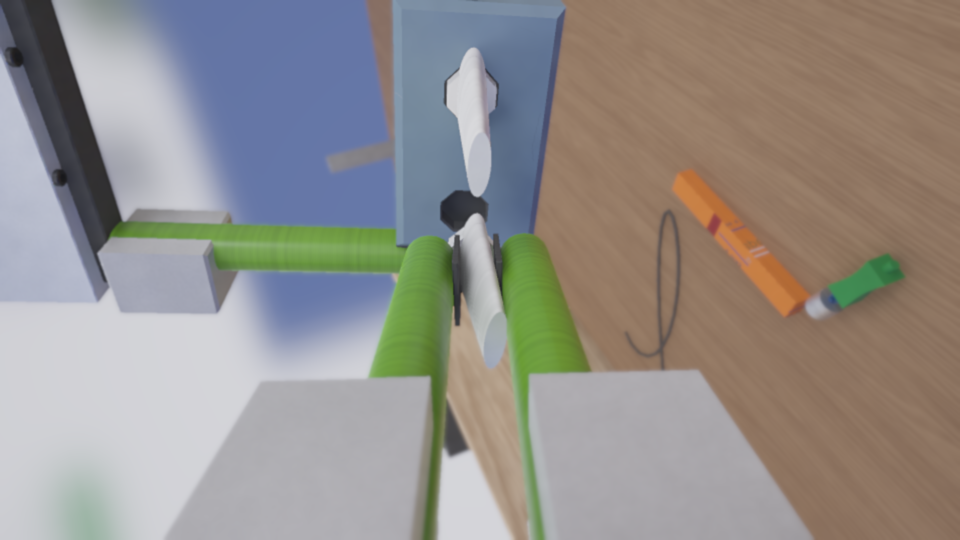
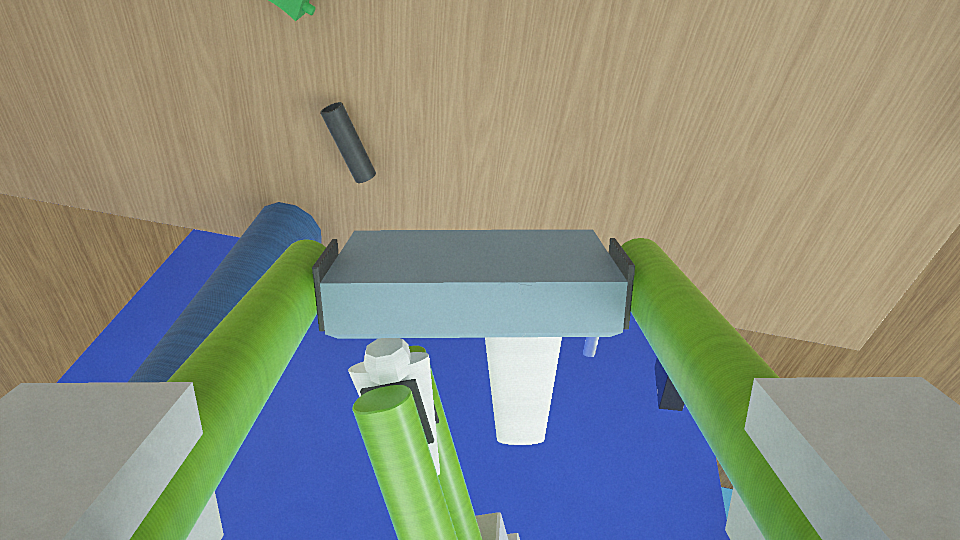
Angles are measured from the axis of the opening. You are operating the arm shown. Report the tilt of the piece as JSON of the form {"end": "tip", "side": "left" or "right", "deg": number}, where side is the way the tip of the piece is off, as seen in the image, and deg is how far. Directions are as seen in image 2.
{"end": "tip", "side": "left", "deg": 9}
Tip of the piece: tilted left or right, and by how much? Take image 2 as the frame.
Left by 9°
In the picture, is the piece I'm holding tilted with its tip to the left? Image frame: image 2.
Yes
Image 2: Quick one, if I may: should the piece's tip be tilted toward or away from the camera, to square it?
Away
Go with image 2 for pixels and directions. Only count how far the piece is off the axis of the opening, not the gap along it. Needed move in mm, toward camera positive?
2.0 mm
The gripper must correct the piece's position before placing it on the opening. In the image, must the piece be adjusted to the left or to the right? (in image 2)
To the right
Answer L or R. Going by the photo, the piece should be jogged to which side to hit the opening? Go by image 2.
R
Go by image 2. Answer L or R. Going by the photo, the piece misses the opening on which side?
L
